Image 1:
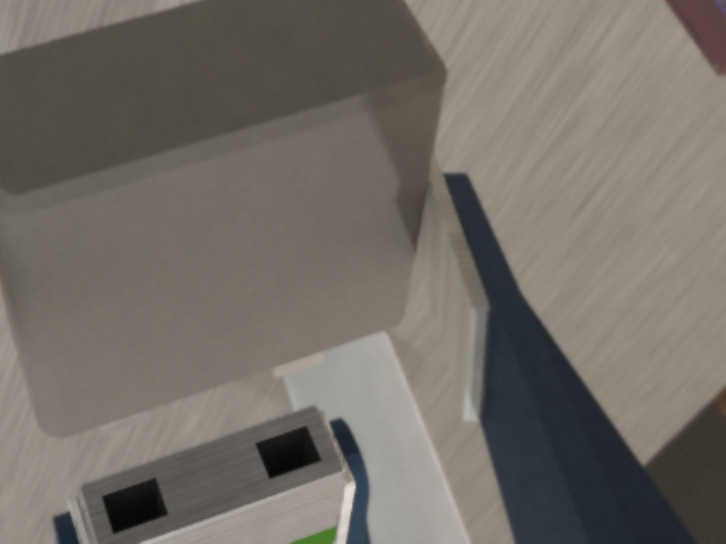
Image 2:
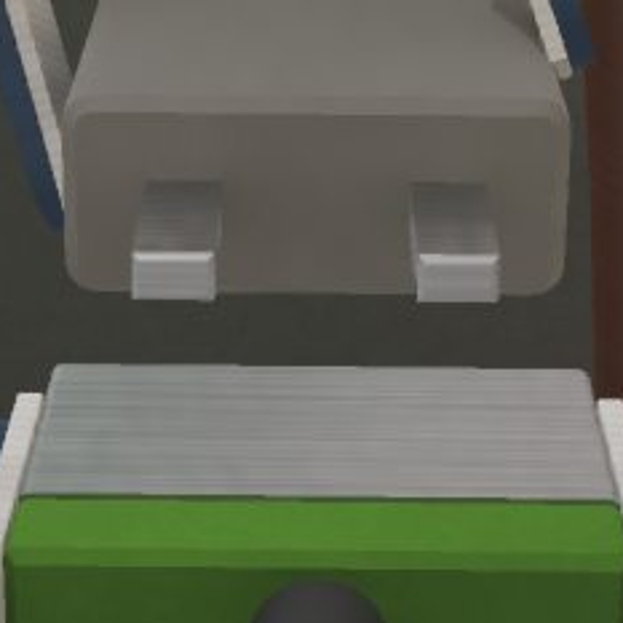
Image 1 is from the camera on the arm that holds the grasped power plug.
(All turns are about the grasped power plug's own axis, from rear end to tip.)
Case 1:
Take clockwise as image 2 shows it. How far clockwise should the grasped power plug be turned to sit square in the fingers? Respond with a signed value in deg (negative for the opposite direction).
-20
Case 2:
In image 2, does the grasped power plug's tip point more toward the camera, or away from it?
toward
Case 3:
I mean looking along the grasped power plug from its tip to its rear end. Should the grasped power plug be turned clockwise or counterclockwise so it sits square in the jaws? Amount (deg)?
20 degrees counterclockwise
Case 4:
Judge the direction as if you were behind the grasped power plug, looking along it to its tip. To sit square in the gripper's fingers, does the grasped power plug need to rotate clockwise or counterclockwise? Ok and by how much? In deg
20 degrees clockwise
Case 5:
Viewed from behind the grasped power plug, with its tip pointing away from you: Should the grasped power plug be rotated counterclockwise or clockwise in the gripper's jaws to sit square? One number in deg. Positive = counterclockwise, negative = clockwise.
-20
